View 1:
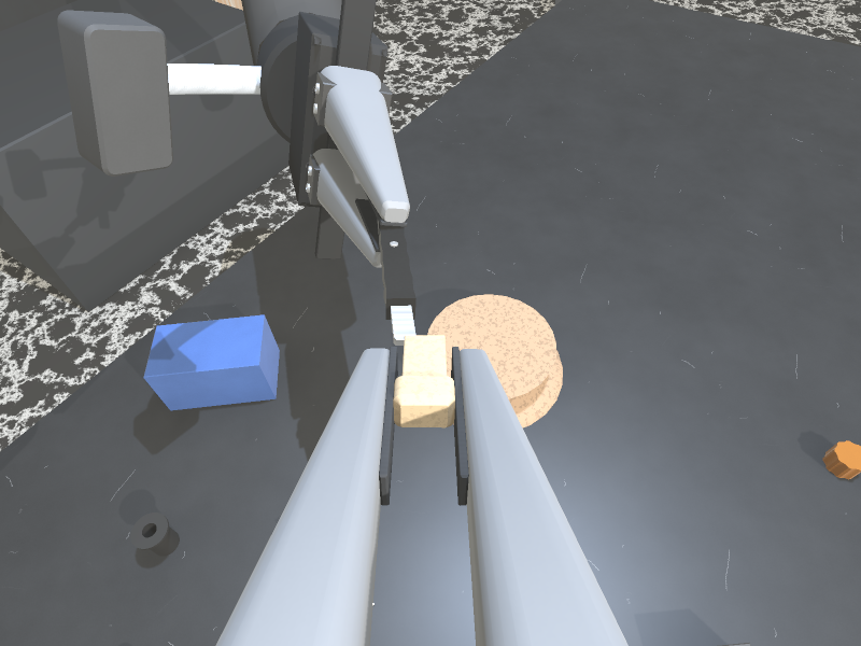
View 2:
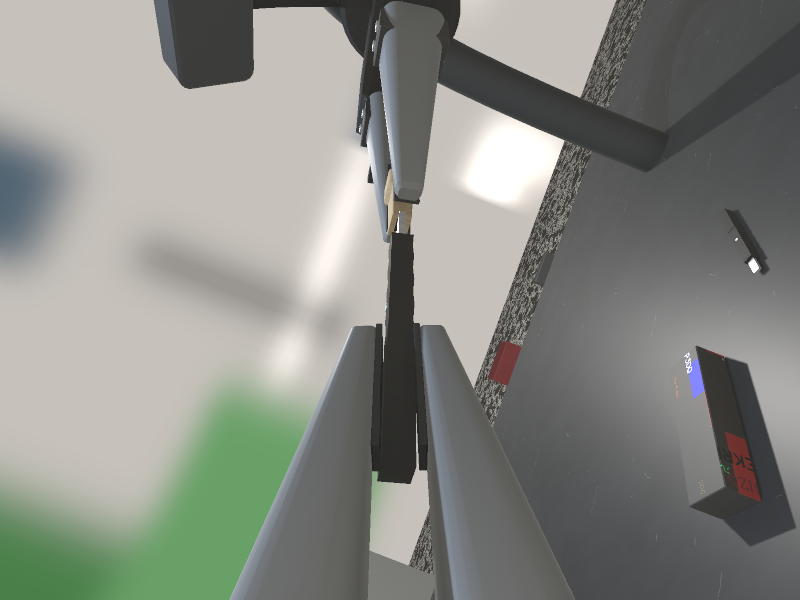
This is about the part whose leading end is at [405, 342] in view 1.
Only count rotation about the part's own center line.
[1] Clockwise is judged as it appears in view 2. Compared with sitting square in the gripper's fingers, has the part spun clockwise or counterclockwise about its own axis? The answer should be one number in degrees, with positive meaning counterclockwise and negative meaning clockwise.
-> -8.6
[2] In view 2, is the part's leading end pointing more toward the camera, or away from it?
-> away
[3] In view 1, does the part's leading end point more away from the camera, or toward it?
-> toward
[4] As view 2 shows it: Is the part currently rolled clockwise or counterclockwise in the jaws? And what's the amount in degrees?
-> 8.6° clockwise
